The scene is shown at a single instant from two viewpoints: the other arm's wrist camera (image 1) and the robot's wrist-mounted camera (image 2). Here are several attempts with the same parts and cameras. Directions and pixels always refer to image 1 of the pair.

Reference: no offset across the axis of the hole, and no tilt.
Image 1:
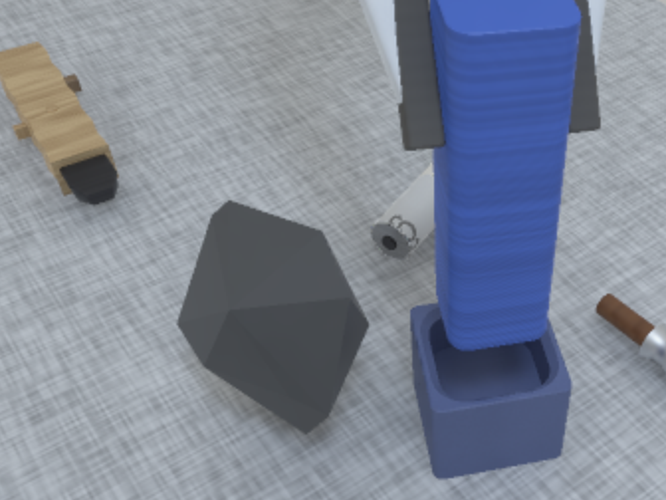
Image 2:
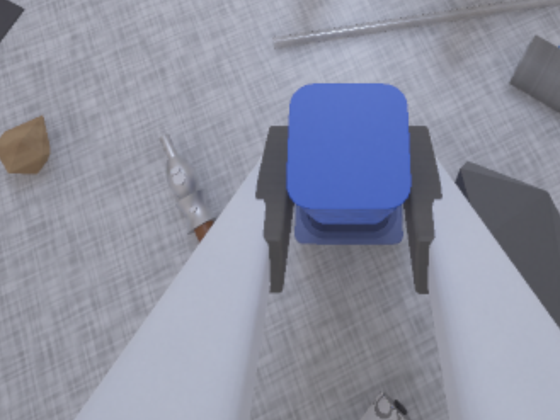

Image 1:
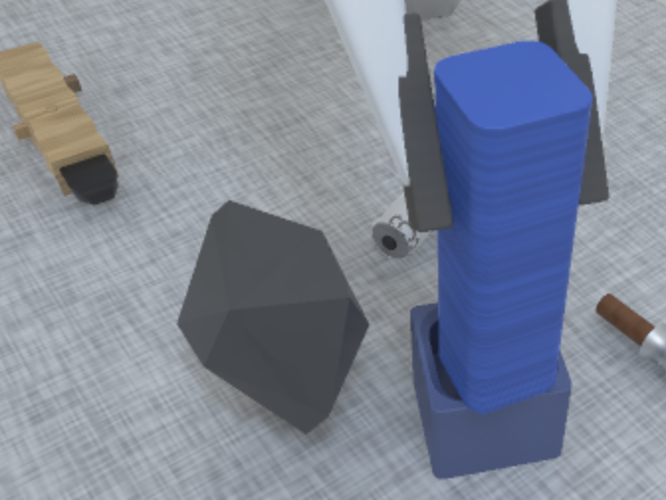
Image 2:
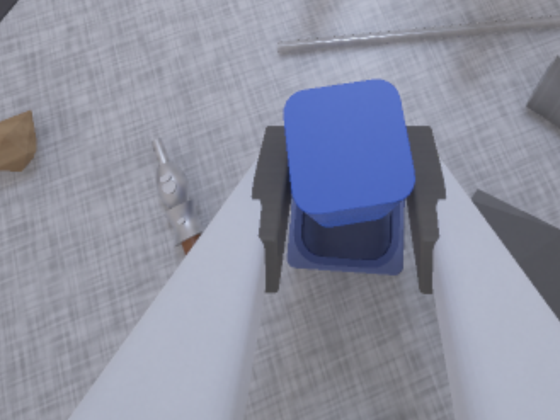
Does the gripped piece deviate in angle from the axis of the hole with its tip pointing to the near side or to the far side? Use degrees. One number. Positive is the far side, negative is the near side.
0

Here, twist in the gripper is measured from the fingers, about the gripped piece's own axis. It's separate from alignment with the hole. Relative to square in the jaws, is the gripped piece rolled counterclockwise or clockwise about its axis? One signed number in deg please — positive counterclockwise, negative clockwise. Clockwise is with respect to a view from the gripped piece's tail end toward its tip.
9

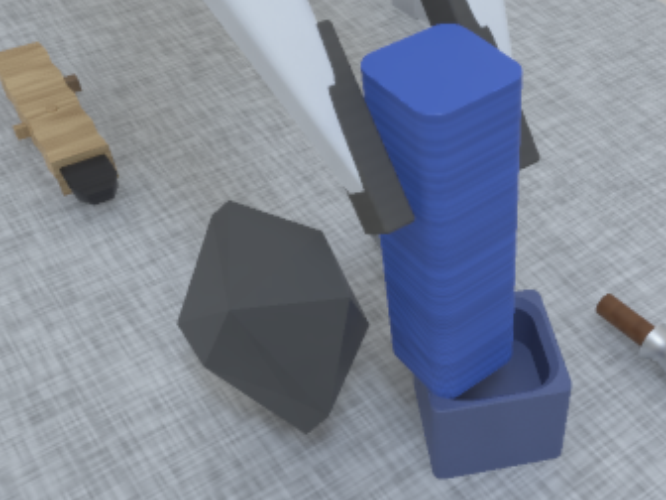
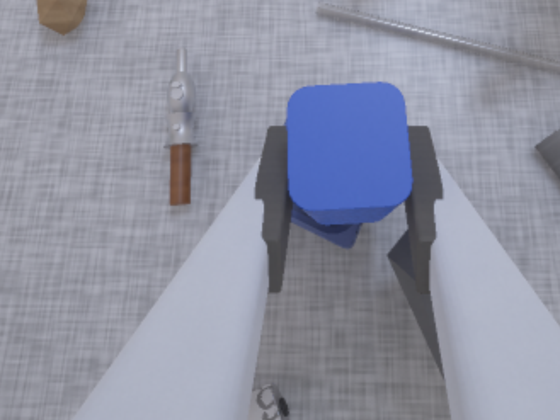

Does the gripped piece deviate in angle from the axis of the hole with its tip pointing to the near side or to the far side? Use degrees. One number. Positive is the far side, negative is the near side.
0

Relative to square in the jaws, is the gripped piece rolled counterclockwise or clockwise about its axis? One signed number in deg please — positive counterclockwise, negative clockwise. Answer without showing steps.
3

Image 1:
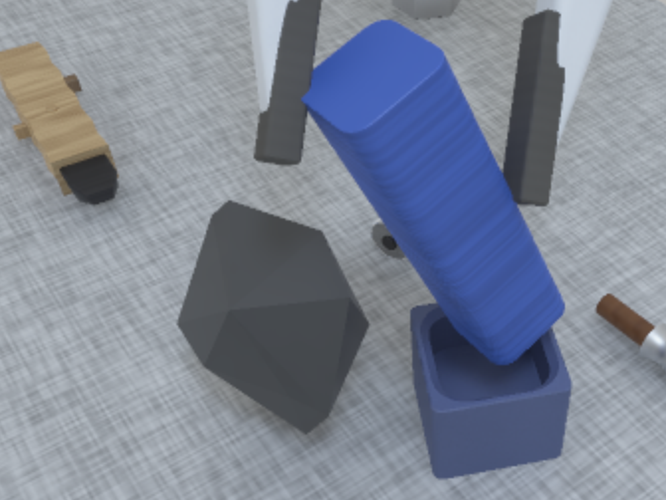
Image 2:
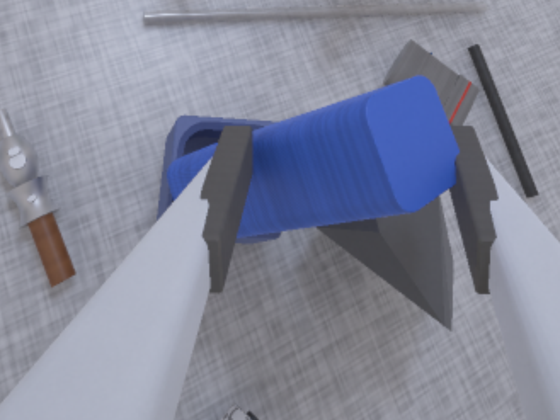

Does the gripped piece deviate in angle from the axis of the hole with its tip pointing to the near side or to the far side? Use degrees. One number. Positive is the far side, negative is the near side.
8

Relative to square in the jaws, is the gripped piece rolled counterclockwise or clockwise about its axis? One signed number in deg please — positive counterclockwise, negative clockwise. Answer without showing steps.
28

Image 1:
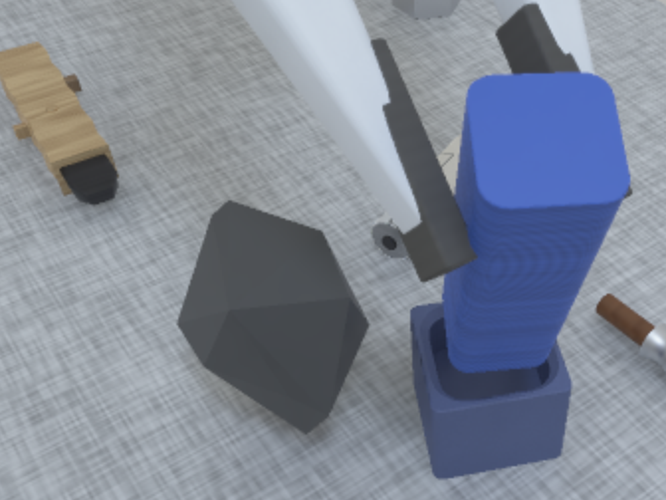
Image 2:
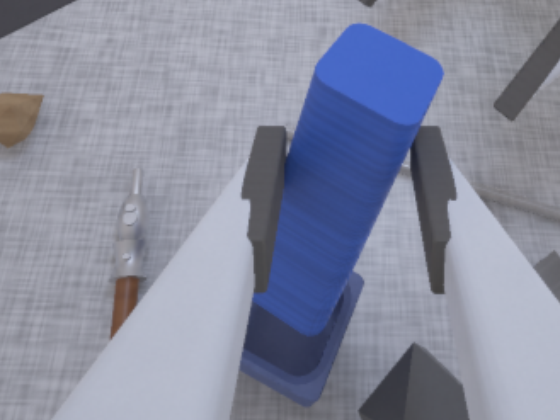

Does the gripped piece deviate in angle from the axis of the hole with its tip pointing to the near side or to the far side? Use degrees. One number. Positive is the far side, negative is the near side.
21

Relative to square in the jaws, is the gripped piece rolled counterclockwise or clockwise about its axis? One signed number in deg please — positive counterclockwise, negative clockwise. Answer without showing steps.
-25
